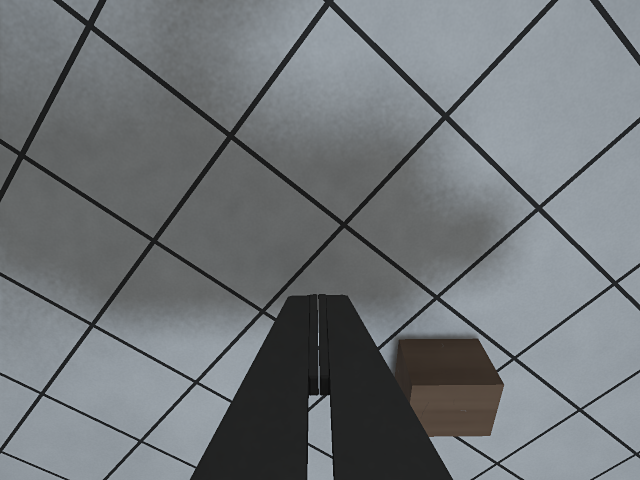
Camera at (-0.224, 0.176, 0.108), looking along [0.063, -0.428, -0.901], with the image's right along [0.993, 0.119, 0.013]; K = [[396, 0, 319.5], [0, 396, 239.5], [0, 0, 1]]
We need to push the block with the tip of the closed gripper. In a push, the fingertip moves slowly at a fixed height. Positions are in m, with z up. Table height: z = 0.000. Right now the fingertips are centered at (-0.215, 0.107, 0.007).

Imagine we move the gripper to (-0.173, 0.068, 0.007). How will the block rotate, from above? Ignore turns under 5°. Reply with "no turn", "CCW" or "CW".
CCW

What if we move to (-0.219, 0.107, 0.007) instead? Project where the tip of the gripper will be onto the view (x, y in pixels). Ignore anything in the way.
(306, 300)

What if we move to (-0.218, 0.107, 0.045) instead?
(308, 400)

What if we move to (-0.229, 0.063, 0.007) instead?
(264, 402)
